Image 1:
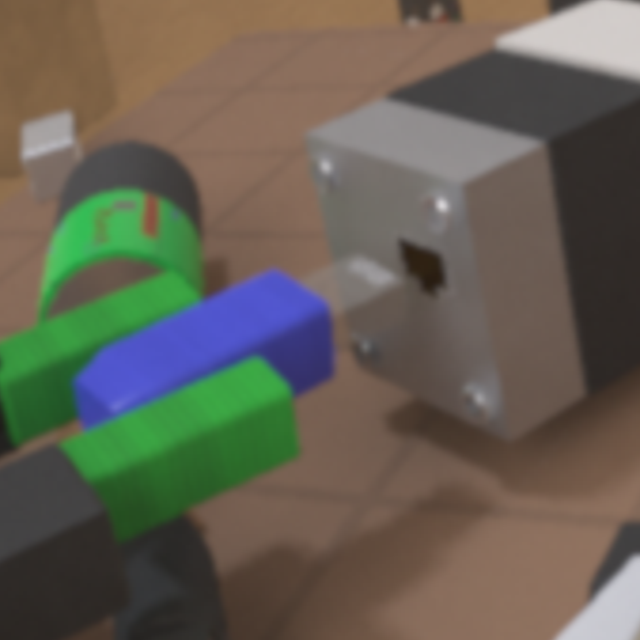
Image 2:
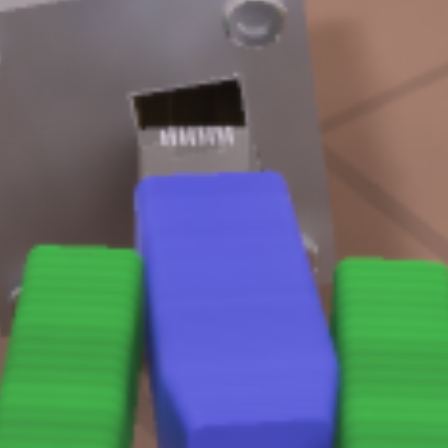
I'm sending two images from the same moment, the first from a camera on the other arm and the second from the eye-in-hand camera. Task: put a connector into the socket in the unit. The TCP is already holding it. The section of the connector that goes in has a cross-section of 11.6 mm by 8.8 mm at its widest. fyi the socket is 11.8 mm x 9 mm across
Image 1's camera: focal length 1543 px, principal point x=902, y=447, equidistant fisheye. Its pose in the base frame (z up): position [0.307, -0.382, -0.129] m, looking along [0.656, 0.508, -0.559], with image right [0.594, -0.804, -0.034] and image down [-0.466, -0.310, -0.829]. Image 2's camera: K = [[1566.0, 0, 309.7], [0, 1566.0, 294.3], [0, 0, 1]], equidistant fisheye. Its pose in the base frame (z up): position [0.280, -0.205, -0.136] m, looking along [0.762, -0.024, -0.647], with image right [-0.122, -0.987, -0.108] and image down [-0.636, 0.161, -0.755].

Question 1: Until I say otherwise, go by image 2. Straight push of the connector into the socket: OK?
Not yet. Swing the connector's rear end 2° left and 4° farther from the camera, pivoting on its leading end. Turn it 10° counterclockwise, as seen from its rear end. Then guide it straight in.
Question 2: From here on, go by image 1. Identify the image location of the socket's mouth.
x=423, y=263
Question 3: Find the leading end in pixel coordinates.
x=382, y=285
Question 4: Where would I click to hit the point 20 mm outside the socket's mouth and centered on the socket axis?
x=319, y=319
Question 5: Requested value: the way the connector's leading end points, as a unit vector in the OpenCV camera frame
[0.56, -0.42, 0.71]
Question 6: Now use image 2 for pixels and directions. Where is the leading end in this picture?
x=194, y=153
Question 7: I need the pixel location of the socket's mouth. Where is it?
x=190, y=112
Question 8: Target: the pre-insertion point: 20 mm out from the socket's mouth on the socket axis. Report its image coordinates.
x=202, y=220
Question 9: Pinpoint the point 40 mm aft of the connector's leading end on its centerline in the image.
x=241, y=387
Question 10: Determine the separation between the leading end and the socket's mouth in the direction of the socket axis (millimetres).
8.0 mm
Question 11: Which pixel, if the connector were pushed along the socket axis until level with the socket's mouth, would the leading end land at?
x=189, y=112
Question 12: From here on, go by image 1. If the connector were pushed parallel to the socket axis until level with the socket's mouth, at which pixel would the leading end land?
x=423, y=263
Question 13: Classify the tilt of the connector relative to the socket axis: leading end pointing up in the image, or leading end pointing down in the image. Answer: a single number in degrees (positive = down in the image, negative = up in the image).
+2
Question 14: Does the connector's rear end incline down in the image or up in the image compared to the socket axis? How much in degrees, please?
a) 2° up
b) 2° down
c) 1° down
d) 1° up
a
